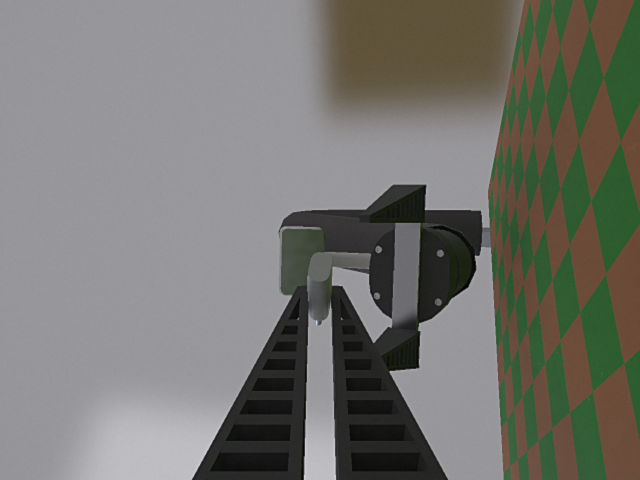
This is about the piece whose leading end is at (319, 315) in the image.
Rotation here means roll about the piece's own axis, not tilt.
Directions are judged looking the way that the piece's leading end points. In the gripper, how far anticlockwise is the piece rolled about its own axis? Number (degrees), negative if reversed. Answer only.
-11
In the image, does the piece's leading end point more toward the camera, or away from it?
Away
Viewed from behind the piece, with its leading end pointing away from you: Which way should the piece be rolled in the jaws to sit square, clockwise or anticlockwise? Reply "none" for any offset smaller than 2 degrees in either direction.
Anticlockwise
